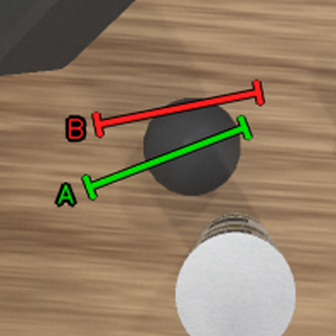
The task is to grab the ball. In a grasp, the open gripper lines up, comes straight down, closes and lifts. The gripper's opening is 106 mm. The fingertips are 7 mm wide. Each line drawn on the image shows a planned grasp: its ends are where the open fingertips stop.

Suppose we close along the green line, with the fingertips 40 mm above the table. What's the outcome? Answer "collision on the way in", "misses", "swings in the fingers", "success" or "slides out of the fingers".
success
